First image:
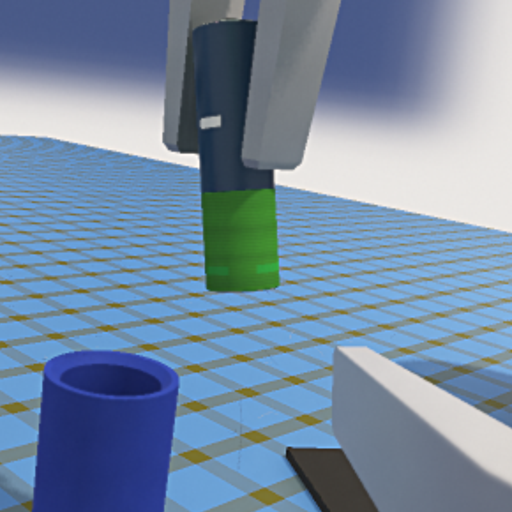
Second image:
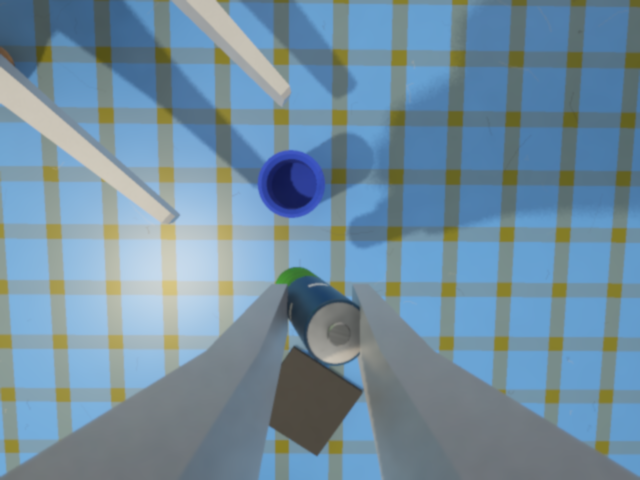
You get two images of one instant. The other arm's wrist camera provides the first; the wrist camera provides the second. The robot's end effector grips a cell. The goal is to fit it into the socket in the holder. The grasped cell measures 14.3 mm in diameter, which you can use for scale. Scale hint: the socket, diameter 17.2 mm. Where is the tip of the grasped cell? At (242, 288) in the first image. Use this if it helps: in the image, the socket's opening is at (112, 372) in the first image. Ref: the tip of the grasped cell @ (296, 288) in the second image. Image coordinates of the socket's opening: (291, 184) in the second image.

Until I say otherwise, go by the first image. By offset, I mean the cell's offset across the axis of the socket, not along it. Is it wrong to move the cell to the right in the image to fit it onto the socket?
Yes
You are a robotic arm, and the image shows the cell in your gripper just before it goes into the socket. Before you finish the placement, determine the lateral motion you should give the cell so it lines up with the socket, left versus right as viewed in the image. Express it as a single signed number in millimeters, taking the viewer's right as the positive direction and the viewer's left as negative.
-22 mm
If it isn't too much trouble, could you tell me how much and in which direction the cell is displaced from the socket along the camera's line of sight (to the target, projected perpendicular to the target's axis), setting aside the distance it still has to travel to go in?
26 mm away from the camera
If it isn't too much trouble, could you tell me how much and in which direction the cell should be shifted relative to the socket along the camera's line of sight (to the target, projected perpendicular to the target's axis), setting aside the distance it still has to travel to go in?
26 mm toward the camera
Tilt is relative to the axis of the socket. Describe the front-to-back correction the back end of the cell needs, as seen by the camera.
Leaning toward the camera
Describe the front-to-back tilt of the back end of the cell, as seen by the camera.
Leaning away from the camera
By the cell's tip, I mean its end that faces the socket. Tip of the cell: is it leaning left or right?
Right.
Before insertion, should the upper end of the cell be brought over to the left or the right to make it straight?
right
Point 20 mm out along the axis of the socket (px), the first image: (124, 256)
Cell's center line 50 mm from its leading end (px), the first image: (229, 27)
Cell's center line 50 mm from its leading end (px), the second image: (337, 333)
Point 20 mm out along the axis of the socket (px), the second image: (287, 182)
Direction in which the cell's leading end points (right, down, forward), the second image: [-0.22, -0.08, 0.97]
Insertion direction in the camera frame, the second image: [-0.01, -0.10, 0.99]
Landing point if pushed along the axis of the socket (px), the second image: (297, 281)
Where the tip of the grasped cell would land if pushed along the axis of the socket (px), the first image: (235, 342)
